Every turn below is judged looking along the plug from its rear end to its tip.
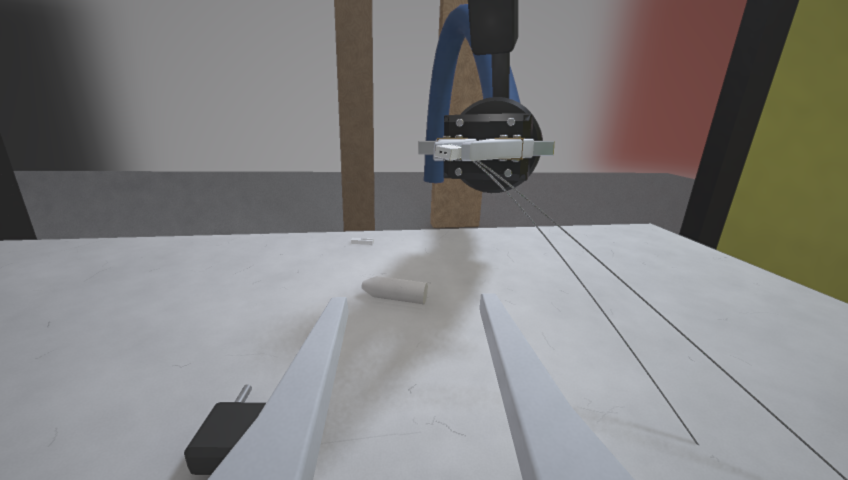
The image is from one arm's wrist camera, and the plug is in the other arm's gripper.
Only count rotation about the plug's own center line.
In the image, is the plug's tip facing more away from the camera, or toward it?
Toward
